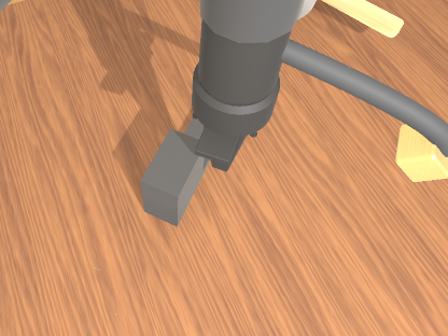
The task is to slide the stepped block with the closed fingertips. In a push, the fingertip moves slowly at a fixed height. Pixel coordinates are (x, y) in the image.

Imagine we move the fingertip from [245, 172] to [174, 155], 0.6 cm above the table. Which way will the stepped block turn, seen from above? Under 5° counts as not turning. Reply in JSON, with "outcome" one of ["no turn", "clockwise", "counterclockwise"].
{"outcome": "counterclockwise"}
